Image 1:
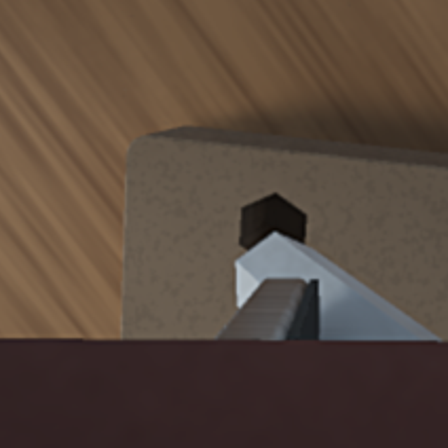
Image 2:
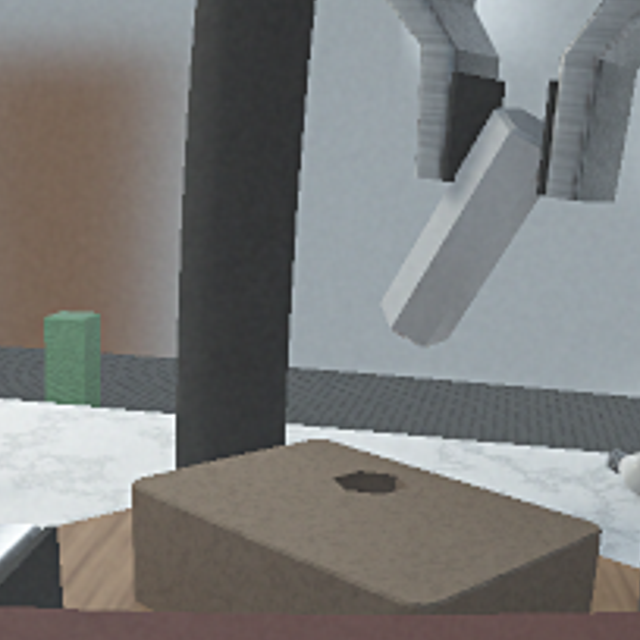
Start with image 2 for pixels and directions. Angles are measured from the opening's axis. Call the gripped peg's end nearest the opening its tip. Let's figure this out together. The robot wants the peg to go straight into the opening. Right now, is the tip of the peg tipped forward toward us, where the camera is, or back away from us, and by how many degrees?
Back away from us, 24.5 degrees.
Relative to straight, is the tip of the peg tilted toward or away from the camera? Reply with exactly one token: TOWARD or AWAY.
AWAY
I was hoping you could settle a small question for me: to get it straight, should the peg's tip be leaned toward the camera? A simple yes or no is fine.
Yes
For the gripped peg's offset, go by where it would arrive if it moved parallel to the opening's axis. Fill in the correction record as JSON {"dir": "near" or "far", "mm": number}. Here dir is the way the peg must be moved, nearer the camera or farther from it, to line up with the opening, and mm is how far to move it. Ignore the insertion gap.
{"dir": "far", "mm": 5}
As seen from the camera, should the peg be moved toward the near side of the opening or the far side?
far
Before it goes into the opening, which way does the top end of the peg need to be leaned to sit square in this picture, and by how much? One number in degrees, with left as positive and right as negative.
23.7°
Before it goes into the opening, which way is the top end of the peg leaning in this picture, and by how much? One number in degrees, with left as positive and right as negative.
-23.7°
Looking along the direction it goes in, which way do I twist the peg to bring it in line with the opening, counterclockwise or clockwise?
Twist it 5.7° clockwise.
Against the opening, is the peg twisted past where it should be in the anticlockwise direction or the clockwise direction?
anticlockwise
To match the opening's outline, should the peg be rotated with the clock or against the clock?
with
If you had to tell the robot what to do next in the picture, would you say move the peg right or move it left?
I'd say move it left.
